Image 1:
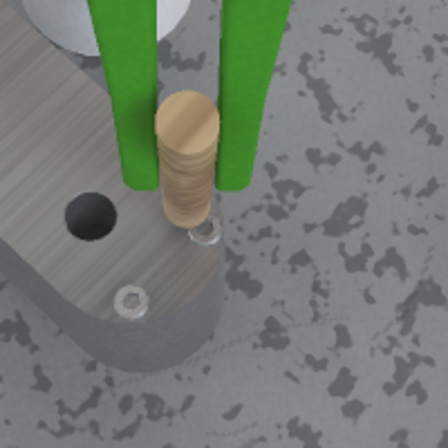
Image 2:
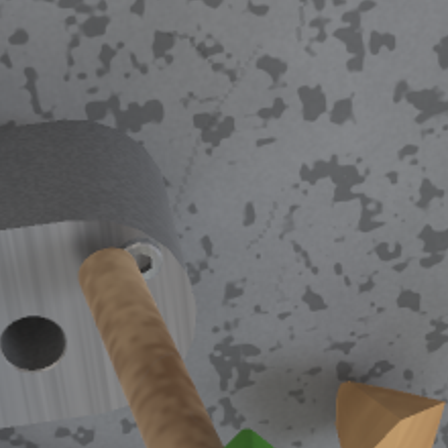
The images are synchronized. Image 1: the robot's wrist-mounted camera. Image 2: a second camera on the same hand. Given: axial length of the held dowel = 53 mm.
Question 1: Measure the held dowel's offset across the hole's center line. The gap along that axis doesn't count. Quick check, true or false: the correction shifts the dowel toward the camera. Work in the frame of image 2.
False
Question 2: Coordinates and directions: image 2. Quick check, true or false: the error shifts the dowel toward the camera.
True
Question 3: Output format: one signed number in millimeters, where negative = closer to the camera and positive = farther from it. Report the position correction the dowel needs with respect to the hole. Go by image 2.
9.8
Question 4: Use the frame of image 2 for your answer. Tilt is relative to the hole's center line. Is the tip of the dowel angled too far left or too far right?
Too far left
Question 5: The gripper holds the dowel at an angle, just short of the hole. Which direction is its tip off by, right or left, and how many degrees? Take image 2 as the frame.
Left, 10 degrees
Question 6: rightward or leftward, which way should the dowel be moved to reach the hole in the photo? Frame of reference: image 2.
leftward
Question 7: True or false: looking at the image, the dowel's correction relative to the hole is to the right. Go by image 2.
False
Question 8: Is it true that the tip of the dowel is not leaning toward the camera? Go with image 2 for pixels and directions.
No
